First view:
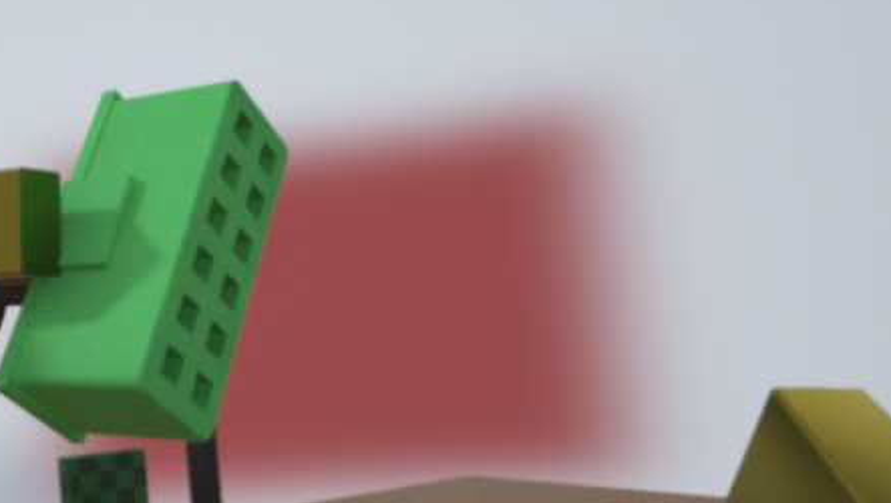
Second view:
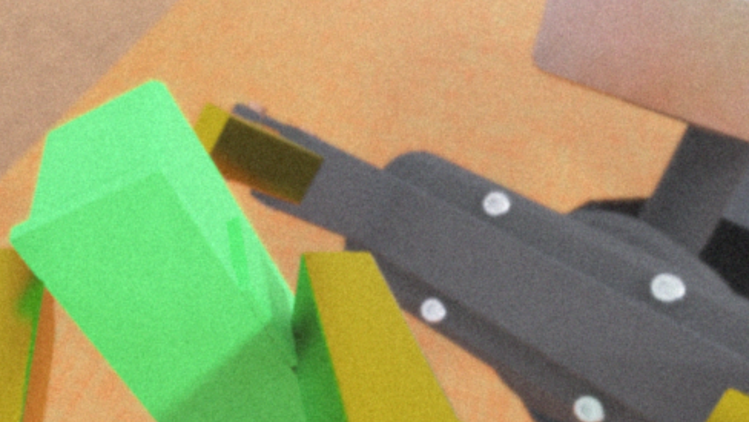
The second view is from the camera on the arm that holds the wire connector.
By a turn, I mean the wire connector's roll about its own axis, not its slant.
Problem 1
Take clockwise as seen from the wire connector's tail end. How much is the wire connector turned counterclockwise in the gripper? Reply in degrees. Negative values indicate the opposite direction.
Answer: +29.9
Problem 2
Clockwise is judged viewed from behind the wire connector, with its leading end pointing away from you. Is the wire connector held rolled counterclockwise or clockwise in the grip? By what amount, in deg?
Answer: 29.9° counterclockwise
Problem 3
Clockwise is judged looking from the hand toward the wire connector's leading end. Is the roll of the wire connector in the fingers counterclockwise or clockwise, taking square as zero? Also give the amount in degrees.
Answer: 29.9° counterclockwise
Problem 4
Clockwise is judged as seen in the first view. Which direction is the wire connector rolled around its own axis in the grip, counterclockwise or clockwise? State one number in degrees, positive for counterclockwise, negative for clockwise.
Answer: -29.9
